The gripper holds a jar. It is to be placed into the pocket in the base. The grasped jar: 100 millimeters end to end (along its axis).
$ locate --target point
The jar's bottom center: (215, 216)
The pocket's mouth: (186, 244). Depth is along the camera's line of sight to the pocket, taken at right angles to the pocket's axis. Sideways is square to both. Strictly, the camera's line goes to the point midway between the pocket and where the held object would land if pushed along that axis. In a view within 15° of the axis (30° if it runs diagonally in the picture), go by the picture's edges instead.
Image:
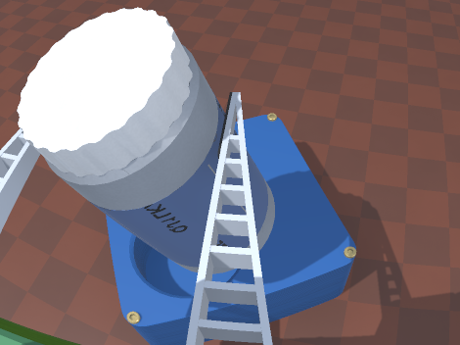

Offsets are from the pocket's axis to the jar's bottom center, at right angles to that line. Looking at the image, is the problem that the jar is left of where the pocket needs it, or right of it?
It's right of it.
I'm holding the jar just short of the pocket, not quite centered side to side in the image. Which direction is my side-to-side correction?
Leftward.
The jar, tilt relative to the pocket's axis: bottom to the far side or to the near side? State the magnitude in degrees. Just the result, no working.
Far side, 5 deg
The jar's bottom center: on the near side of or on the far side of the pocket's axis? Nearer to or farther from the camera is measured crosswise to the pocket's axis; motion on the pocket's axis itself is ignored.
Near side
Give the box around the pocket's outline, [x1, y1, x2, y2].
[132, 200, 242, 294]
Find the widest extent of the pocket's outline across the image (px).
110 px
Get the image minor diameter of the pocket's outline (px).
94 px
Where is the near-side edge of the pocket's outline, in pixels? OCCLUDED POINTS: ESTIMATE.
(199, 293)
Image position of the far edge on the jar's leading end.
(201, 172)
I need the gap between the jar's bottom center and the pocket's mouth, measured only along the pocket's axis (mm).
41.7 mm
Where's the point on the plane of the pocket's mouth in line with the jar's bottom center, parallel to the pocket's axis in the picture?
(224, 257)
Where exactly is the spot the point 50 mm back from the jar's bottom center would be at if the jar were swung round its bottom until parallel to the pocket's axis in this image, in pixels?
(202, 143)
